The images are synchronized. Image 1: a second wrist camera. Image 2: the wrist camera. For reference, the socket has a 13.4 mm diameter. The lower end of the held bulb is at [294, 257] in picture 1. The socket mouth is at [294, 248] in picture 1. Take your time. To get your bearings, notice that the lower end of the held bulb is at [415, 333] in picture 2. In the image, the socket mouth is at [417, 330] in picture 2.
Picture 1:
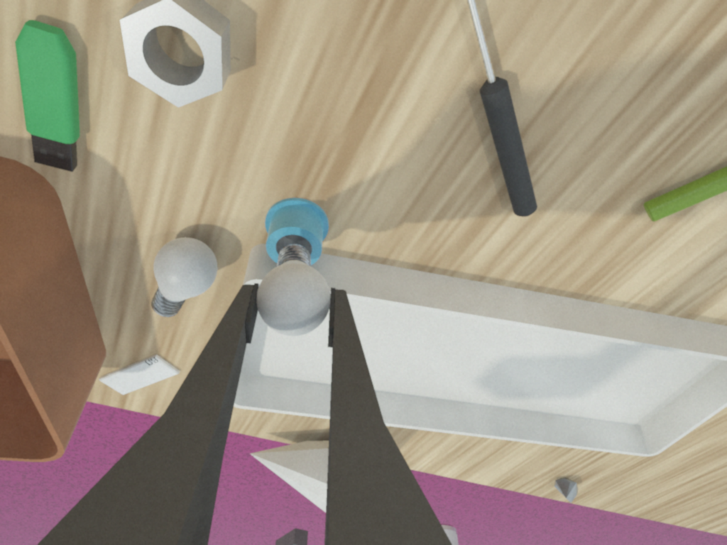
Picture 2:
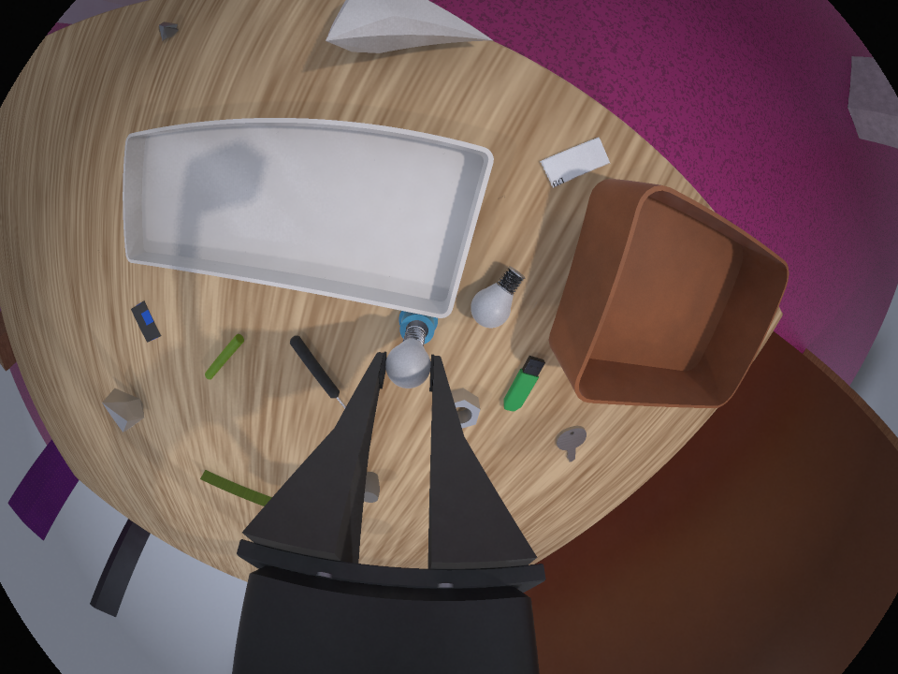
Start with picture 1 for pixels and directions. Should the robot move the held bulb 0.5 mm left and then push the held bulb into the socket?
No. Tilt the held bulb's tail end 3° left and 13° to the far side, pivoting on its leading end. Then make that move, and push it straight in.
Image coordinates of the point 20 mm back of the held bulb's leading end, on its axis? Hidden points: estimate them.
[294, 288]
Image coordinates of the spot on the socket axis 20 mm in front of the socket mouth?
[288, 287]
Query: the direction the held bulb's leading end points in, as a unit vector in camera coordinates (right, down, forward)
[-0.11, -0.53, 0.84]
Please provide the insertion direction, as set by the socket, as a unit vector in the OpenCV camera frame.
[-0.01, -0.70, 0.72]
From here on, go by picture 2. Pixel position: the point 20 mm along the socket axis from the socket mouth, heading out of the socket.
[414, 347]
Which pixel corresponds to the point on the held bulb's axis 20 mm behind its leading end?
[410, 357]
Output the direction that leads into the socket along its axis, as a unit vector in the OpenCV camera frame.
[-0.03, -0.50, 0.86]
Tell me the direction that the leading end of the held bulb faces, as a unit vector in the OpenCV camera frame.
[0.06, -0.67, 0.74]
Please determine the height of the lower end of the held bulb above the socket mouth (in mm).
4.2 mm
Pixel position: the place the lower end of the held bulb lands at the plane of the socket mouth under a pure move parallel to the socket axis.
[416, 329]
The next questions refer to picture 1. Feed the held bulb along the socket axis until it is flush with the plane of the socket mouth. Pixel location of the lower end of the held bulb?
[295, 249]
